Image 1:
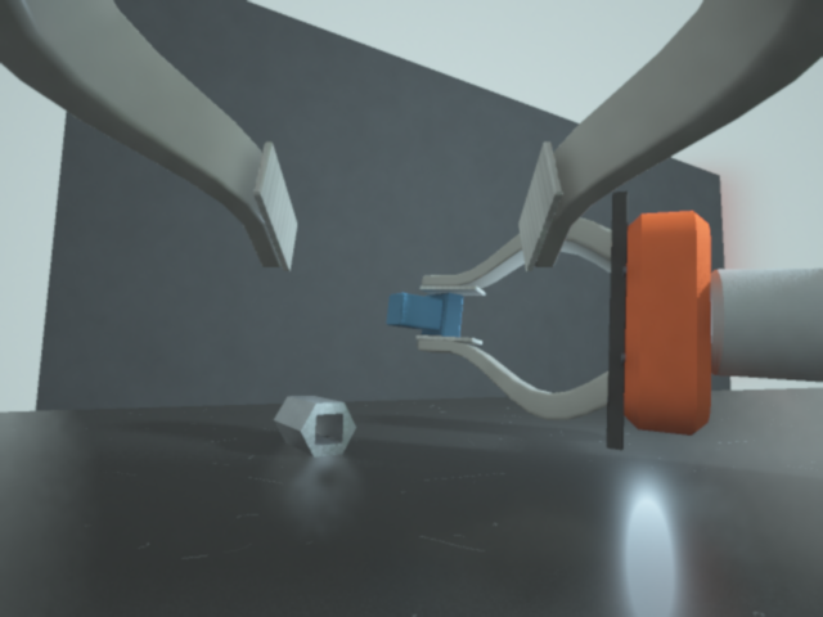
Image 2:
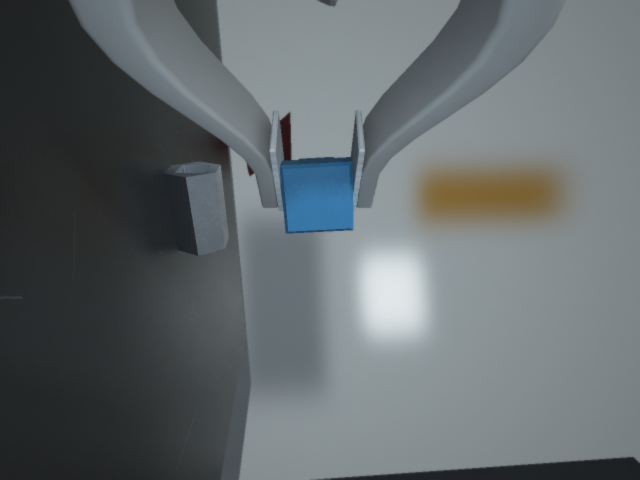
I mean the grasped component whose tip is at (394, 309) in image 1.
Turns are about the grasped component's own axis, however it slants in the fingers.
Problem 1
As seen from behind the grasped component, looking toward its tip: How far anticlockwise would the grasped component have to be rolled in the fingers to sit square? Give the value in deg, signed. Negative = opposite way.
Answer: -3
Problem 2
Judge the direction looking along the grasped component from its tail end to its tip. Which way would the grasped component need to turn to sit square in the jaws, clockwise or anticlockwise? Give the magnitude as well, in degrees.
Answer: clockwise, 3°
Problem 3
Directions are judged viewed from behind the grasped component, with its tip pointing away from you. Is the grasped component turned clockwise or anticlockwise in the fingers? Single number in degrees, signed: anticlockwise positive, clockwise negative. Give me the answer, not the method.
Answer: +3
